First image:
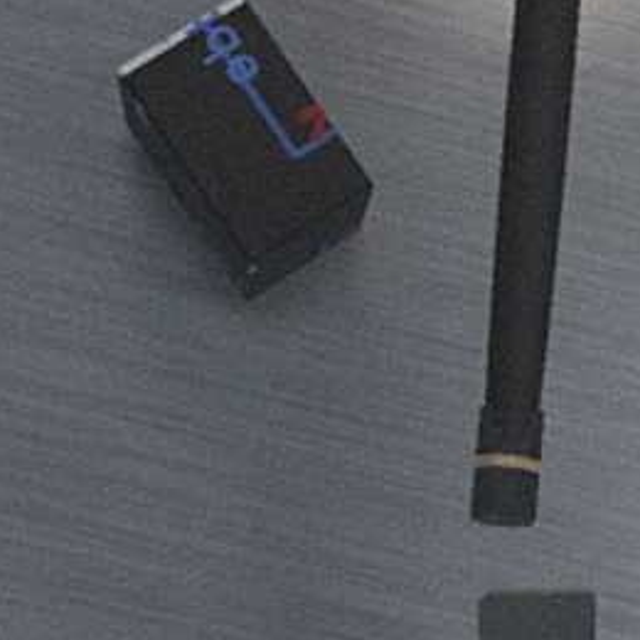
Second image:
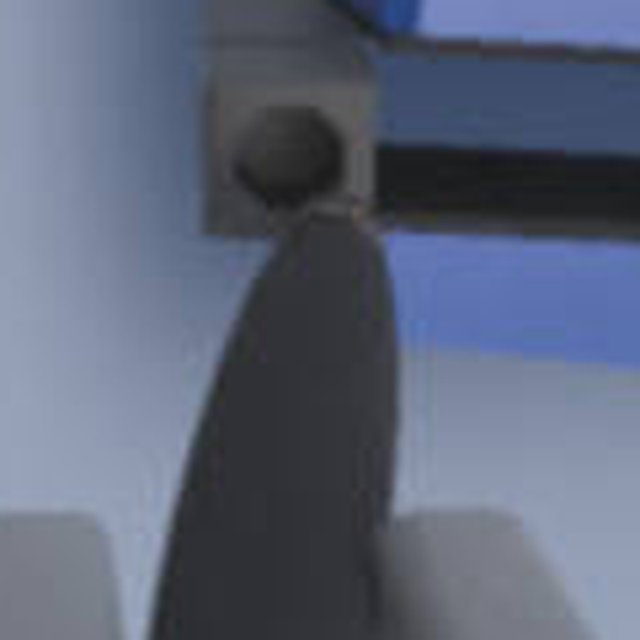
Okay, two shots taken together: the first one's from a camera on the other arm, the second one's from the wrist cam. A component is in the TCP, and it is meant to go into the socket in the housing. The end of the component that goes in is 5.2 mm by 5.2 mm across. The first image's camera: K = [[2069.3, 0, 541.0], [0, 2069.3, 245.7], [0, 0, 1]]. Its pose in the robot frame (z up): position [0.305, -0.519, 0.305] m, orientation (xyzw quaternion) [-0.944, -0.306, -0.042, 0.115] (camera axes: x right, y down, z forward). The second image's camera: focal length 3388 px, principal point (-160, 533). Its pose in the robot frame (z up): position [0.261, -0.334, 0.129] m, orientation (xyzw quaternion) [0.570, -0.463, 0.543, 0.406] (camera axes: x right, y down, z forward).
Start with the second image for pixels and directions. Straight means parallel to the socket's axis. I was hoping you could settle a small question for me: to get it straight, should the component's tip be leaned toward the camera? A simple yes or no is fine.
Yes
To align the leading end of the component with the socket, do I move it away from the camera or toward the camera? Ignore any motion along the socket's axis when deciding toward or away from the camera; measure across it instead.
Toward
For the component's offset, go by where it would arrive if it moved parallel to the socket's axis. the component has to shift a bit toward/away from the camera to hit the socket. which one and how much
toward, 3 mm
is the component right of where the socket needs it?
yes
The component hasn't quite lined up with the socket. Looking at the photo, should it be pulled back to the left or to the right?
It should be pulled back to the left.
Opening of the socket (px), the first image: (534, 591)
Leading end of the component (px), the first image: (502, 521)
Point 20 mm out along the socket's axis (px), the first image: (530, 345)
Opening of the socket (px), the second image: (289, 161)
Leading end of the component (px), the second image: (332, 243)
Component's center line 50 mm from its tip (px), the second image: (284, 500)
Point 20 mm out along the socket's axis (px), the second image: (306, 280)
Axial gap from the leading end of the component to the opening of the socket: 5 mm
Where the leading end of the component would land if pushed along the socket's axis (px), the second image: (326, 212)
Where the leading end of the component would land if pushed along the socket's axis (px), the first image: (503, 590)
